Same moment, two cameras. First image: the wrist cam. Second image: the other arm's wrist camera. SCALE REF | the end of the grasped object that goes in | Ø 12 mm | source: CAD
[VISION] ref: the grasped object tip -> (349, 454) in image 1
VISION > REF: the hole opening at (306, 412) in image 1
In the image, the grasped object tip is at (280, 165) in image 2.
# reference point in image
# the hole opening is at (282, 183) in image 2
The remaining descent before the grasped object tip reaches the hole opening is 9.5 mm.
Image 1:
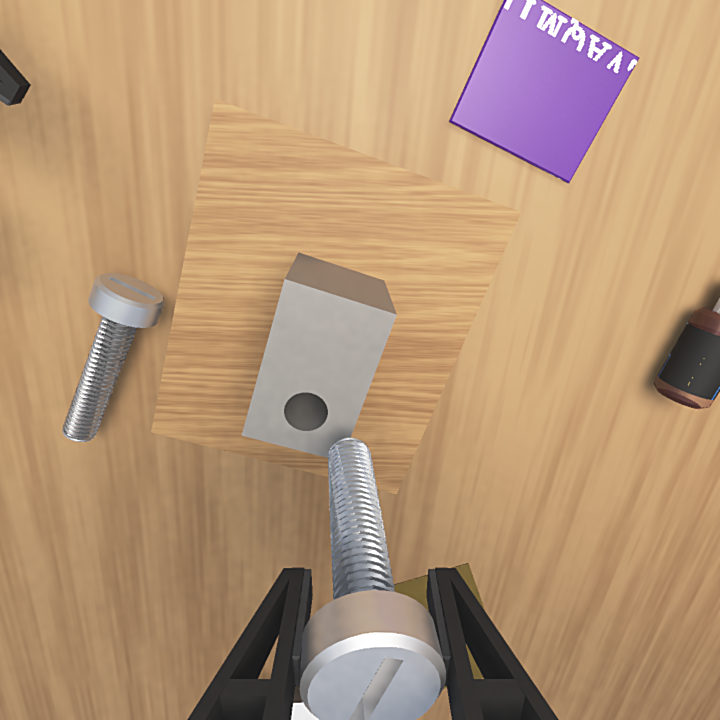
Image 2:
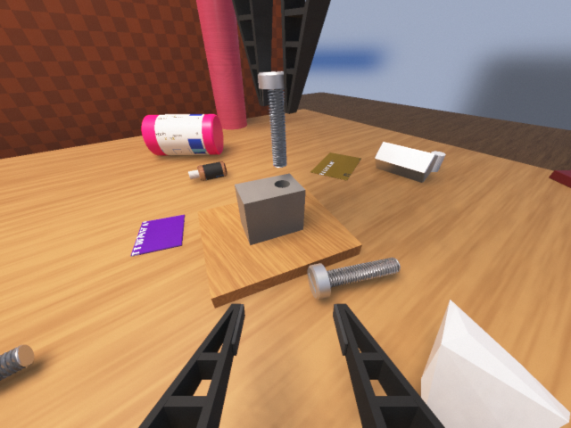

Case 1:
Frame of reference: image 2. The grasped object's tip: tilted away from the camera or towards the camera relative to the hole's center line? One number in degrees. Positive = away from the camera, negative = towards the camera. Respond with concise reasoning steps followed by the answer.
If it were straight, the grasped object would be seen about 66° from end-on
It's seen about 68° from end-on
Its back end leans 68 - 66 = 2° away from the camera, so its tip points towards the camera
Answer: -2

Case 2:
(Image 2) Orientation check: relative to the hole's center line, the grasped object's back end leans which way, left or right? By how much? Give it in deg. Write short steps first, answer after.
Tip at (280, 165)
50 mm back along its center line: (276, 97)
If it were straight, that would be at (278, 97)
The difference has a component of 2.1 px left
At about 1.44 px/mm, that's 2.1 / 1.44 = 1.5 mm
Its back end leans asin(1.5 / 50) = 2° that way, so its tip points right
Answer: left, 2 degrees

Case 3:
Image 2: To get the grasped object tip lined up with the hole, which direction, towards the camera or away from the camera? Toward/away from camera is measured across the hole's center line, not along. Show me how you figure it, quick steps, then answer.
Image 2: tip at (280, 165), hole at (282, 183)
Image 1: tip at (349, 454), hole at (306, 412)
Let g be the gap along the axis, d the offset away from image 2's camera, and s the offset to the right in image 2
s ≈ -1.4 mm
In image 2 it looks 15.5 mm out along the axis: 0.87 g + 0.49 d = 15.5
In image 1 it looks 13.5 mm across the axis (right is positive): 0.87 d - 0.5 s = 13.5
Solving: g = 9.5 mm, d = 14.7 mm
Answer: towards
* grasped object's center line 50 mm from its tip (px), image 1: (365, 610)
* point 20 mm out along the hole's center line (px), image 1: (300, 450)
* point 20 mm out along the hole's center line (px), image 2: (281, 160)
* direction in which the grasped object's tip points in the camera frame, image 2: [0.04, 0.82, 0.58]
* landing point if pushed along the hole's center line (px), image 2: (280, 175)
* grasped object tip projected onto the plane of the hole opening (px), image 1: (348, 436)

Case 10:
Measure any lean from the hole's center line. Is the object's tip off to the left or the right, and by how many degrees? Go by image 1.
The left, 3°

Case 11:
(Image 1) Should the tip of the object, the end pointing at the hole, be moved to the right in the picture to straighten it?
Yes
